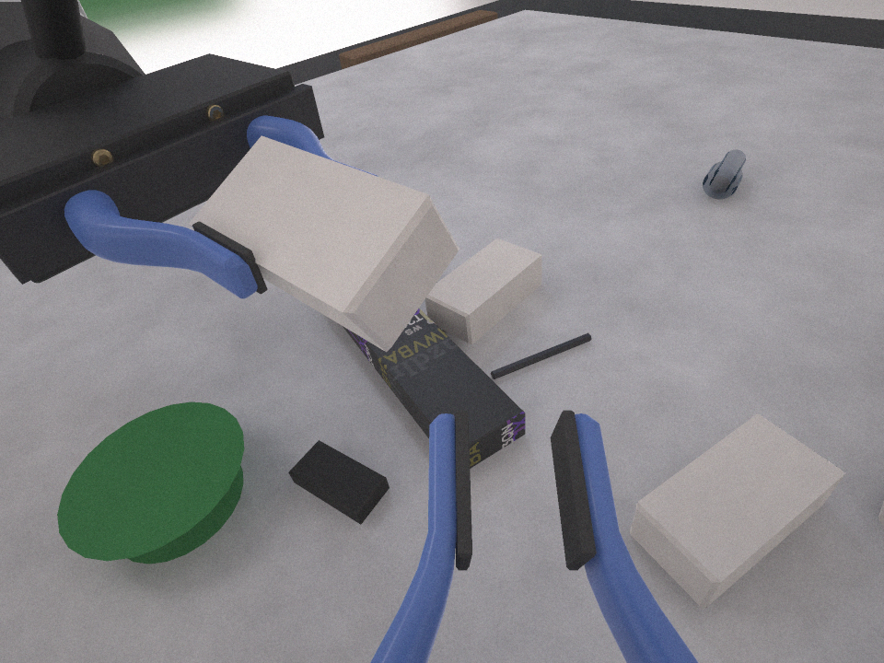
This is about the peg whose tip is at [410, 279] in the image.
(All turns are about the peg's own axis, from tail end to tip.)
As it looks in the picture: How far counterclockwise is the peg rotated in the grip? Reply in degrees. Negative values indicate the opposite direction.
+24

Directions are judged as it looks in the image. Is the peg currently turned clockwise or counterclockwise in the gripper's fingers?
Counterclockwise

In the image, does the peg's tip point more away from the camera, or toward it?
Toward
